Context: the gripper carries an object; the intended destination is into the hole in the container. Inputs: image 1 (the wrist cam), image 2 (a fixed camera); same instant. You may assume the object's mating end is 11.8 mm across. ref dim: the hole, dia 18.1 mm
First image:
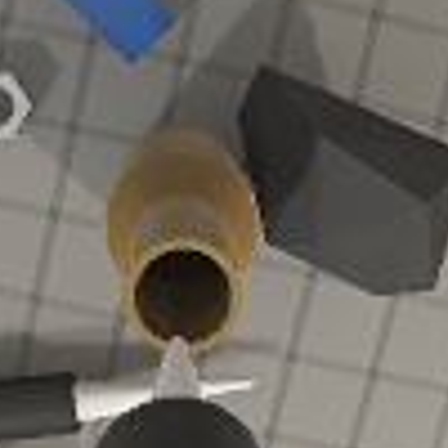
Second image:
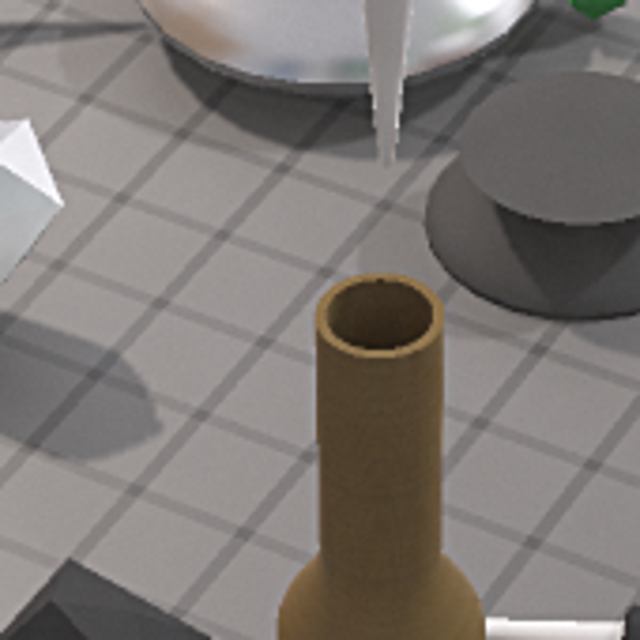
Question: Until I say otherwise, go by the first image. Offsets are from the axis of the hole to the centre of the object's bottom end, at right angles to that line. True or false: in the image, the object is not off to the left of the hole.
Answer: False
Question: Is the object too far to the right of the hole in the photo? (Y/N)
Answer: N
